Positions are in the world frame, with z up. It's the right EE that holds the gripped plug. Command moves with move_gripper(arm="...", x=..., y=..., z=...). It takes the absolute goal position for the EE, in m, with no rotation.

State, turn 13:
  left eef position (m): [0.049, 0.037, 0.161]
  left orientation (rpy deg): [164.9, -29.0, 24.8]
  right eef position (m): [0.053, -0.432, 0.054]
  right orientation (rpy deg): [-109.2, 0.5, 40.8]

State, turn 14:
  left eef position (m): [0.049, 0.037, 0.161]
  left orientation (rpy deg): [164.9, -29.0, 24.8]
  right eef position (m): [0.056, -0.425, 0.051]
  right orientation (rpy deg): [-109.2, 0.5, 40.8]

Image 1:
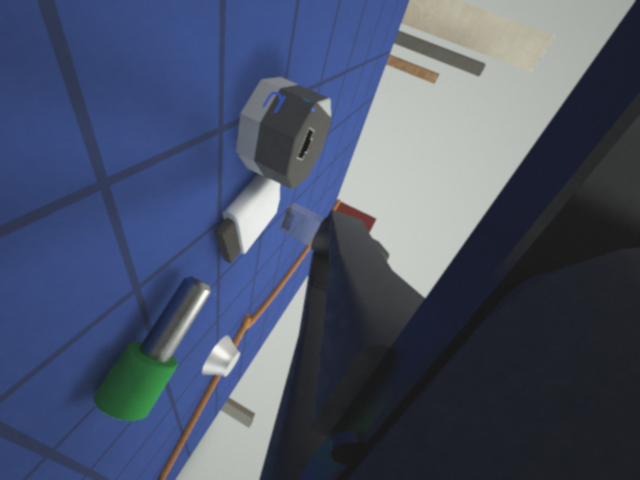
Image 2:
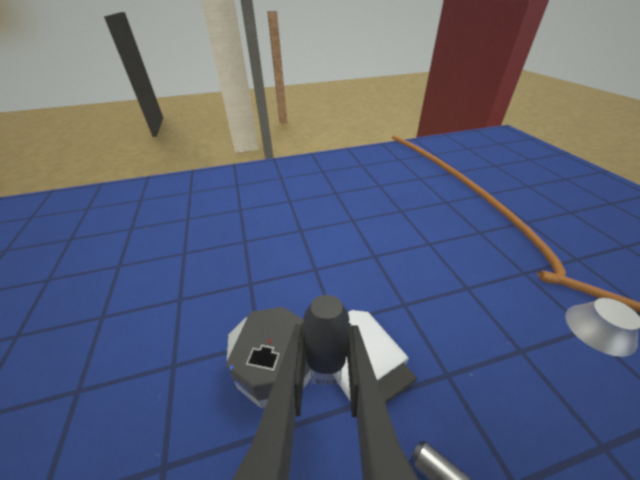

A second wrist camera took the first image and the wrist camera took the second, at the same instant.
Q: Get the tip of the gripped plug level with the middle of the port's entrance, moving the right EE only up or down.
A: move_gripper(arm="right", x=0.056, y=-0.425, z=0.046)
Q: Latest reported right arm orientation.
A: [-109.2, 0.5, 40.8]
